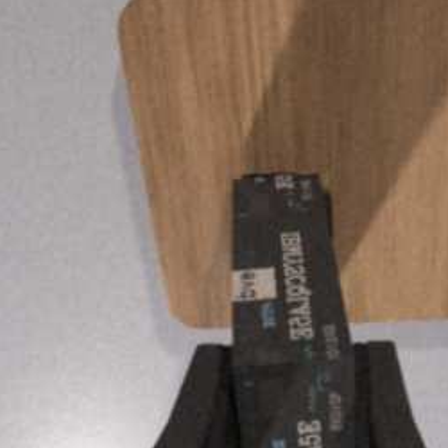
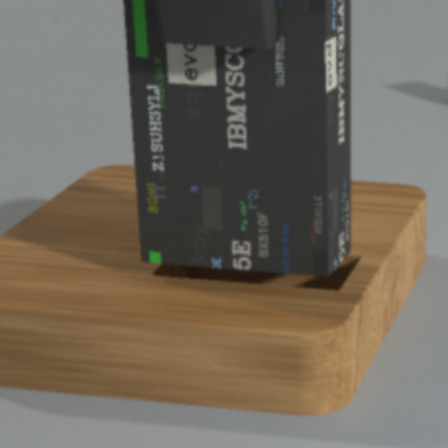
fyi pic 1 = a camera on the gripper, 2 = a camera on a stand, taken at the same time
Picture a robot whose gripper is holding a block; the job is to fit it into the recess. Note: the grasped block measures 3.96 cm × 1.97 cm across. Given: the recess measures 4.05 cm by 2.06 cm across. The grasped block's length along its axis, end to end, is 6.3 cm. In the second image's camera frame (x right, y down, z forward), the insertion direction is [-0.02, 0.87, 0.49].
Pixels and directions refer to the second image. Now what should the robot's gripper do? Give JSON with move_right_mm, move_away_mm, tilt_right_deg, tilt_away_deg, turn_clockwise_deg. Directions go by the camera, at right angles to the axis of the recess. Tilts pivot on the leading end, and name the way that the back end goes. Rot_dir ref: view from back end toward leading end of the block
{"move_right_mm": 1.9, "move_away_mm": 1.8, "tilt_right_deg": -1, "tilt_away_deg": -4, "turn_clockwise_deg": 0}
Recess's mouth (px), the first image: x=291, y=245
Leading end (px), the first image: x=281, y=248
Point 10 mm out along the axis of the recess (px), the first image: x=290, y=269
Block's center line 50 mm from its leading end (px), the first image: x=295, y=394
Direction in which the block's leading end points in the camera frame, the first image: [-0.12, -0.55, 0.83]
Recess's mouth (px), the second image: x=258, y=265
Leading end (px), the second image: x=248, y=256
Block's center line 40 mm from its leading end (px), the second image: x=241, y=59
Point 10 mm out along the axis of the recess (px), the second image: x=255, y=220
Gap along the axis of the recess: 2.8 mm
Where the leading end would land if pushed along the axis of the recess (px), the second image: x=249, y=269
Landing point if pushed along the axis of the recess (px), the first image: x=281, y=241
